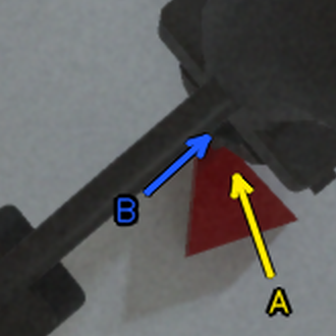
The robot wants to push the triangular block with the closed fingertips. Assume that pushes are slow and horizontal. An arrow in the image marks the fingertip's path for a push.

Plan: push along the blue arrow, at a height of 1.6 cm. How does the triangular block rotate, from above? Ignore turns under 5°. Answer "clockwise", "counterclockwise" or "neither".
clockwise
